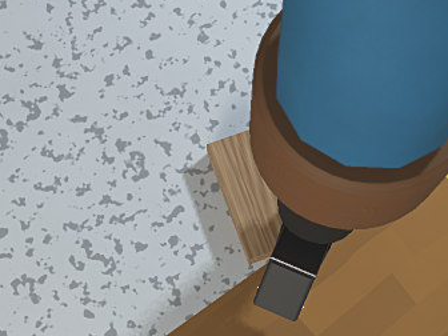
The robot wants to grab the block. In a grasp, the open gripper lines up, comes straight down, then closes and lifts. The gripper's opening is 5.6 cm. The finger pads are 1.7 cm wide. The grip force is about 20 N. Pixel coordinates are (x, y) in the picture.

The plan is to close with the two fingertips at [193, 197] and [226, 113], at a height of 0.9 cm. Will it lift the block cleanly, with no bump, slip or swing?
No.
